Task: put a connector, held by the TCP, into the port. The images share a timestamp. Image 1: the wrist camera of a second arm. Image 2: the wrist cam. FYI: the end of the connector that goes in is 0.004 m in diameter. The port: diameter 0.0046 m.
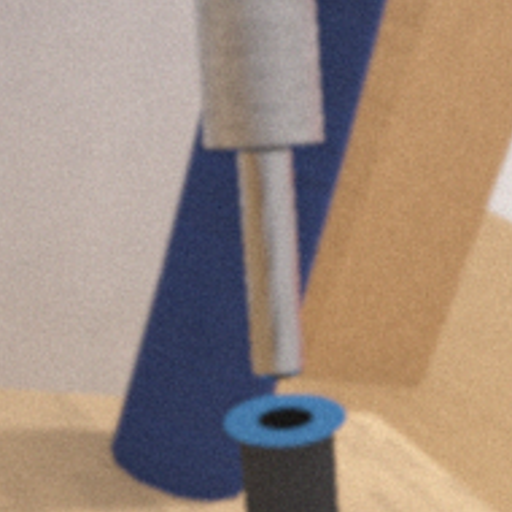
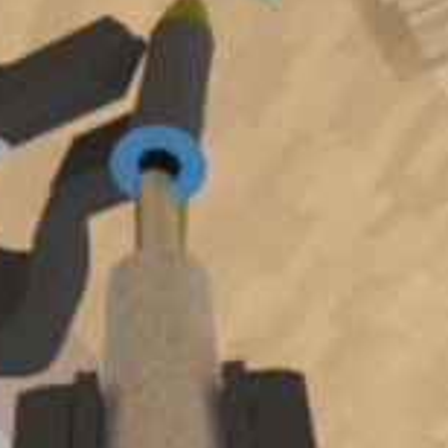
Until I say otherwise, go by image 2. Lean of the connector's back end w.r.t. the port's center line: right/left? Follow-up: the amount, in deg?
right, 6.3°
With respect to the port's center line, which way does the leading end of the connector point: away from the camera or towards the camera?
away
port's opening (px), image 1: [285, 418]
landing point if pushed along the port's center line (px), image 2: [158, 164]
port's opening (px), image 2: [159, 166]
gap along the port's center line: 3.7 mm
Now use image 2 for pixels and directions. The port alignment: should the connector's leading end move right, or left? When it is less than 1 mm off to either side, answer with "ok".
ok
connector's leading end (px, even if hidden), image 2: [154, 185]
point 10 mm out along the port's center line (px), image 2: [147, 227]
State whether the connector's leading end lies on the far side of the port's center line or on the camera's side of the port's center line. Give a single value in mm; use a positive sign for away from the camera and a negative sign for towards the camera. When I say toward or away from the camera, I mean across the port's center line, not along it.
-0.2
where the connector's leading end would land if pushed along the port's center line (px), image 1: [282, 418]
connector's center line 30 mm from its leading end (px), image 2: [161, 381]
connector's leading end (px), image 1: [279, 375]
